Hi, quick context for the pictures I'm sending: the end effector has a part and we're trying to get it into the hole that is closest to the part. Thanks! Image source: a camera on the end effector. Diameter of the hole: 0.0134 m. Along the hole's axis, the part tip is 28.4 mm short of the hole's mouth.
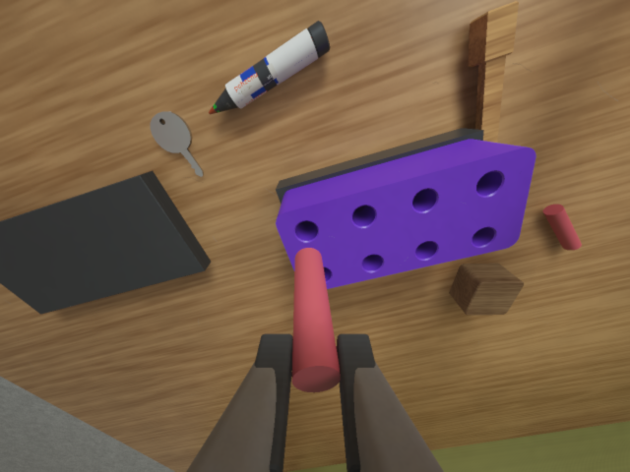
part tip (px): (308, 259)
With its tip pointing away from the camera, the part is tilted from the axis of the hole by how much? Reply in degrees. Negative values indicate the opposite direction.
-1
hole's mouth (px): (306, 231)
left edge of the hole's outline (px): (295, 231)
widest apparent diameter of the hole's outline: 23 px
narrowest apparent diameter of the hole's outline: 20 px
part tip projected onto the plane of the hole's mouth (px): (308, 231)
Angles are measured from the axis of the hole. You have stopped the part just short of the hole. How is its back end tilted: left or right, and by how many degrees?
Right, 2°
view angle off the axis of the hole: 28 degrees
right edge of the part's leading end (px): (321, 258)
